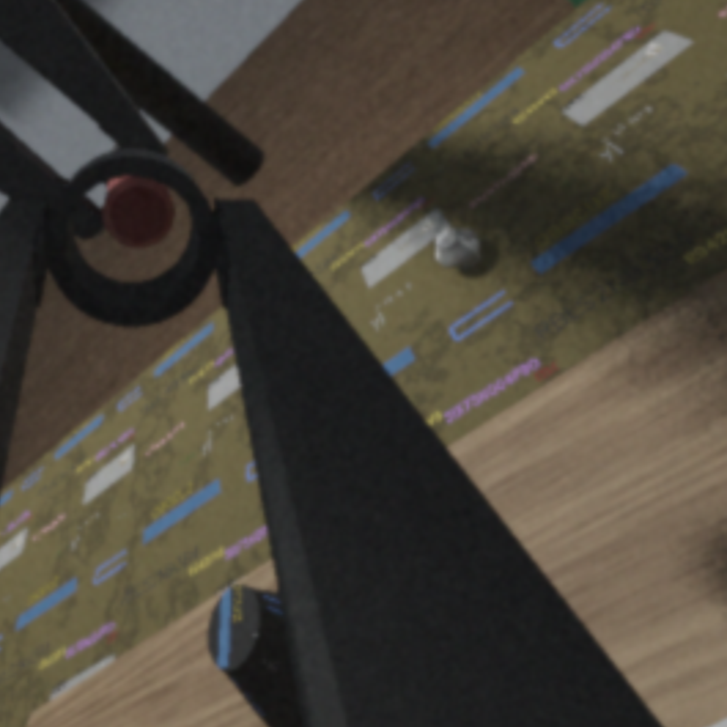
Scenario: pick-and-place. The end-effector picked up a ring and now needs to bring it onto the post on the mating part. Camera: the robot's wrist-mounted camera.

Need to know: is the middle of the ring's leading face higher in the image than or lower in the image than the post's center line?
higher
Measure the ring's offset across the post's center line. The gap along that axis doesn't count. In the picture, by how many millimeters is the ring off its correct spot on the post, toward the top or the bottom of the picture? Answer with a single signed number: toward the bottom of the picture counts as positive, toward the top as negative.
-2.1 mm
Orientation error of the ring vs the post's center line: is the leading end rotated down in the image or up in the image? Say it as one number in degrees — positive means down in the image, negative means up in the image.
0.0
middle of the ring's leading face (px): x=131, y=224
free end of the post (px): x=138, y=214
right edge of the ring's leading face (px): x=208, y=224
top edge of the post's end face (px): x=138, y=185
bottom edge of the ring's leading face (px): x=131, y=298
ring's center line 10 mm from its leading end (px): x=131, y=236
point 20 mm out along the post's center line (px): x=139, y=234
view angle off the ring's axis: 12.1°
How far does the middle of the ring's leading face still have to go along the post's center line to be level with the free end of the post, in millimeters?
Hard to tell from nearly end-on: about 12 to 27 mm. A side view would help.
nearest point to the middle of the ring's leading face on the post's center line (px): x=139, y=235
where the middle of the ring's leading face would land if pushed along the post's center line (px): x=131, y=205
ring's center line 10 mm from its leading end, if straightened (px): x=131, y=236
